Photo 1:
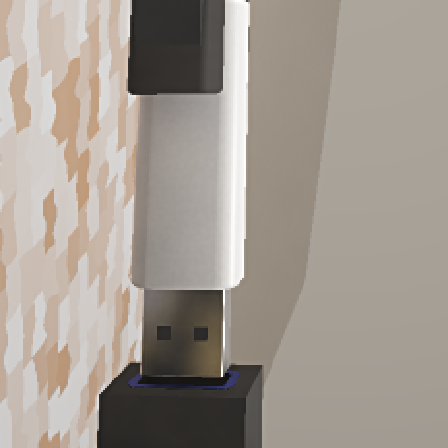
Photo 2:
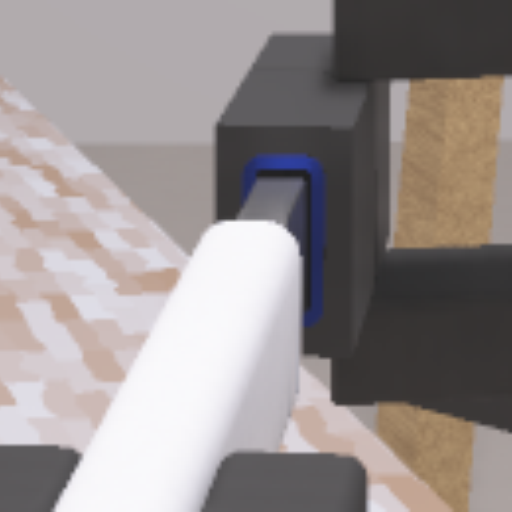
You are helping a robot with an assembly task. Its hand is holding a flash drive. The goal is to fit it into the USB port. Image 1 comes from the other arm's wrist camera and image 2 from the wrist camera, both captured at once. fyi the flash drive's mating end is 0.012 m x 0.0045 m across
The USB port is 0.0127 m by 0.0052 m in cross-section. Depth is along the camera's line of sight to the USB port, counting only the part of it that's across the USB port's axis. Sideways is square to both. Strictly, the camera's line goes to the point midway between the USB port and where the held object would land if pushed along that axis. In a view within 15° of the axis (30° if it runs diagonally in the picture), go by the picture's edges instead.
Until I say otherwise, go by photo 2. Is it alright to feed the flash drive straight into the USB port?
Yes. It's lined up and straight, so push it straight in.
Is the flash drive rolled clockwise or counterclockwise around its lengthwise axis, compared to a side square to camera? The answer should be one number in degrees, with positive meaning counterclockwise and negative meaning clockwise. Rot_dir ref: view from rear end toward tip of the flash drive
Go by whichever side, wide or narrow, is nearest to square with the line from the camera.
24
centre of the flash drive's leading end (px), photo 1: (185, 371)
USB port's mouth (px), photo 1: (184, 378)
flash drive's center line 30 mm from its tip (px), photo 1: (191, 155)
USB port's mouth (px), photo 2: (283, 240)
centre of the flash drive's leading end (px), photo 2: (280, 246)
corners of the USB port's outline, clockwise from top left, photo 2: (255, 168), (311, 169), (310, 313), (254, 312)
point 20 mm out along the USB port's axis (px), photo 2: (228, 364)
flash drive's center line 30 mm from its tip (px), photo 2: (190, 449)
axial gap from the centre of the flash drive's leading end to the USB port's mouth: 0.1 cm
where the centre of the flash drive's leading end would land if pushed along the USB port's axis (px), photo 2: (283, 240)
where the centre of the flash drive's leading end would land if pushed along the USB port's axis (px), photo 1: (184, 378)
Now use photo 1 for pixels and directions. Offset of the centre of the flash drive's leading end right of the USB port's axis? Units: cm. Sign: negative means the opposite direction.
0.0
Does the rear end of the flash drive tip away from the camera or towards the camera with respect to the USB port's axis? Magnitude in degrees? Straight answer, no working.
0°
